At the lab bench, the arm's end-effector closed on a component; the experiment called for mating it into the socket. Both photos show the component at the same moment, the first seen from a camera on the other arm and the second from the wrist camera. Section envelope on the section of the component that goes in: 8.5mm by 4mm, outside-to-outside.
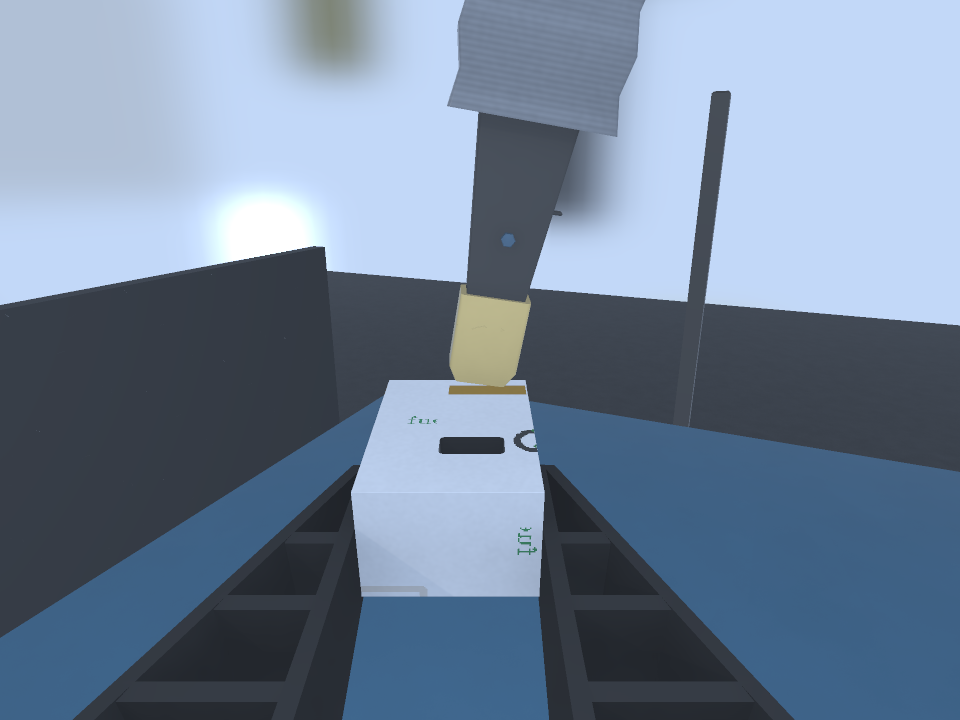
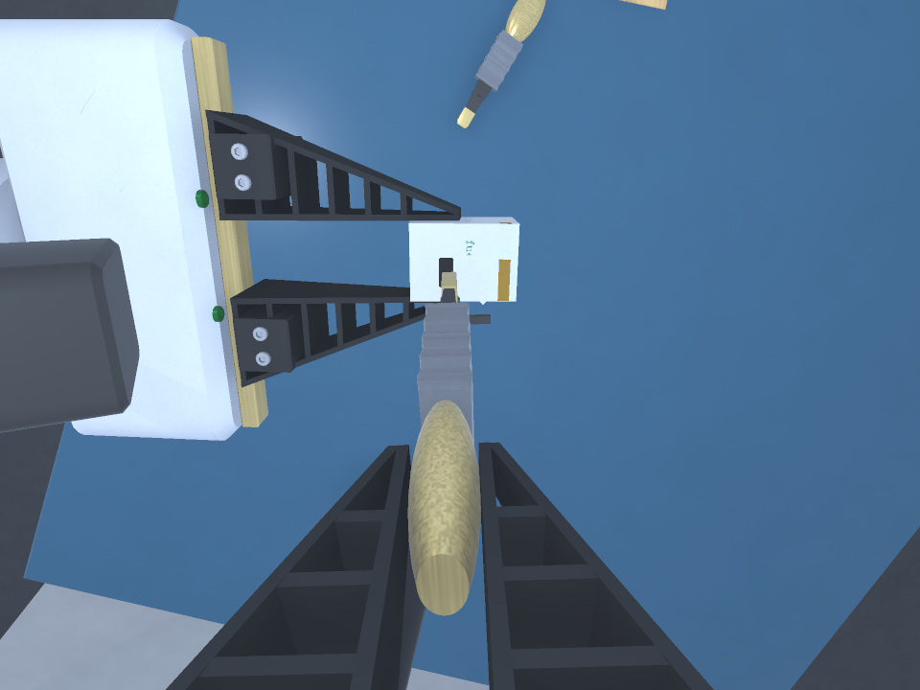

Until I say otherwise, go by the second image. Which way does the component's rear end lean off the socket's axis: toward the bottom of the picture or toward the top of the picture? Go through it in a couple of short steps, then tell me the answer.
Tip at (449, 283)
50 mm back along its center line: (447, 382)
If it were straight, that would be at (456, 344)
The difference has a component of 39.8 px toward the bottom of the picture
At about 4.8 px/mm, that's 39.8 / 4.8 = 8.3 mm
Its rear end leans asin(8.3 / 50) = 10° that way, so its tip points toward the top of the picture
=> down
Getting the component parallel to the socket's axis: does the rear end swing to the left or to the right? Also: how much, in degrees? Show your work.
Tip at (449, 283)
50 mm back along its center line: (447, 382)
If it were straight, that would be at (456, 344)
The difference has a component of 9.2 px to the left
At about 5.16 px/mm, that's 9.2 / 5.16 = 1.8 mm
Its rear end leans asin(1.8 / 50) = 2° that way, so its tip points to the right
=> 2° right
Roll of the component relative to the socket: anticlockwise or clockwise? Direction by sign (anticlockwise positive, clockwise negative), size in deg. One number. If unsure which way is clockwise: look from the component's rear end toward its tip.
3
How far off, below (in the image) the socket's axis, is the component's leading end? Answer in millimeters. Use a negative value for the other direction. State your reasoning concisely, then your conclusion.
Tip at (449, 283), socket at (446, 272)
Gap along the axis ≈ 9.4 mm
Pushed straight in, it lands at (449, 276)
Its miss has a component of 3.5 px toward the bottom of the picture
Scale that way ≈ 3.39 px/mm
Offset = 3.5 / 3.39 = 1.0 mm
=> 1.0
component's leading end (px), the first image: (479, 379)
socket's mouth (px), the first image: (471, 445)
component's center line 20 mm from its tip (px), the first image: (508, 225)
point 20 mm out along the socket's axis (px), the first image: (470, 302)
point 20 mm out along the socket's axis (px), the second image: (447, 289)
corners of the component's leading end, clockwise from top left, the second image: (444, 272), (454, 272), (455, 293), (445, 294)
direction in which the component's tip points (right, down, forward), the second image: [-0.01, -0.49, 0.87]
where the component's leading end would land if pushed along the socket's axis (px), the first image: (479, 441)
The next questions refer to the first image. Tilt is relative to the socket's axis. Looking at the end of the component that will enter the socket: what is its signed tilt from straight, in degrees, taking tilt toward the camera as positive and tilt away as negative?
-2°
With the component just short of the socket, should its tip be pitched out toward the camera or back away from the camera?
Out toward the camera
